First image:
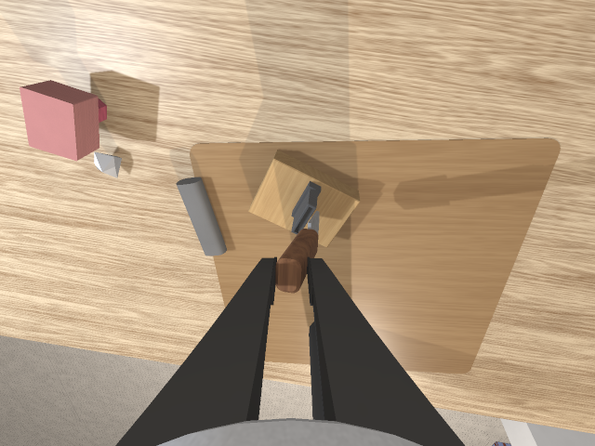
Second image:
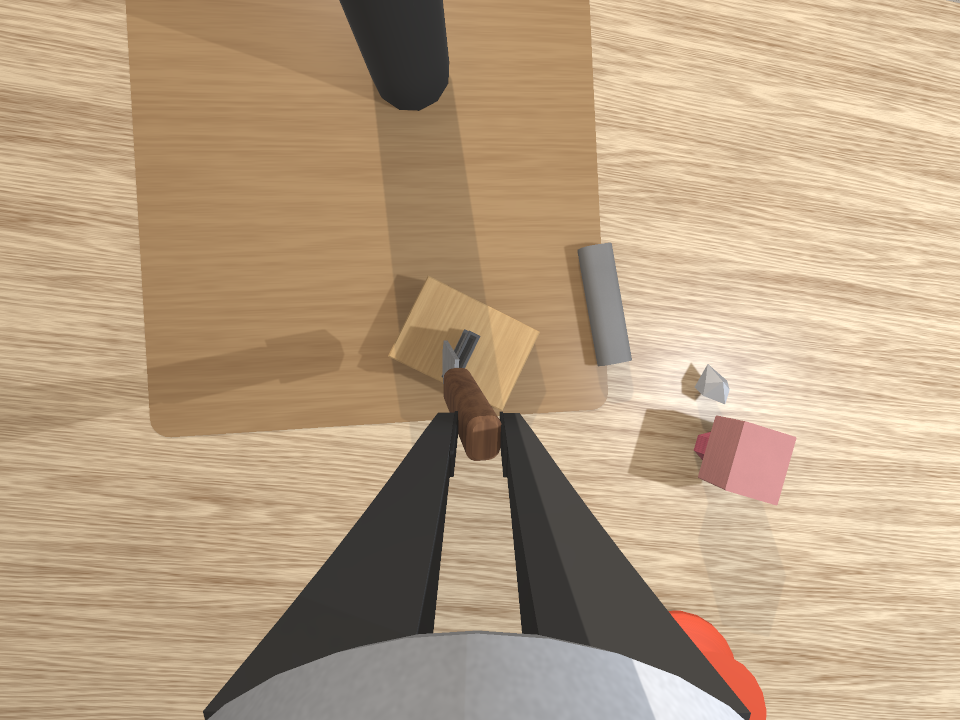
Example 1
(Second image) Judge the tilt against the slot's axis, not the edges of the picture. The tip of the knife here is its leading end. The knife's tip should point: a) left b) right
b
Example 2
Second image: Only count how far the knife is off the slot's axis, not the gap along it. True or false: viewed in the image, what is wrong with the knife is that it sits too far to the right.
False
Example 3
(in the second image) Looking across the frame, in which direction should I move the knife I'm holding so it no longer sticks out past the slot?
To the right.
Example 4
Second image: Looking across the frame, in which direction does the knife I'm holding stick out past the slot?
To the left.
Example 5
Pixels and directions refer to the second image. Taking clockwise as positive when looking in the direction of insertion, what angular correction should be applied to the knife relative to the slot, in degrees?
26.8°
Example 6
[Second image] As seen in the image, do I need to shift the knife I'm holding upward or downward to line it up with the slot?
upward
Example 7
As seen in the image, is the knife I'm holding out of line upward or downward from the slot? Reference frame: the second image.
downward
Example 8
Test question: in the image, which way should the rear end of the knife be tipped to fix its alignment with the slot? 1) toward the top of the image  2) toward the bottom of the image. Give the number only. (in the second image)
1
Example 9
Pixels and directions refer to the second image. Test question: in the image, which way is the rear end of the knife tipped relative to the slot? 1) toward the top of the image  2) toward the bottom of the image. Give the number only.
2
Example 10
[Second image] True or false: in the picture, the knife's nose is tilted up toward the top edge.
True
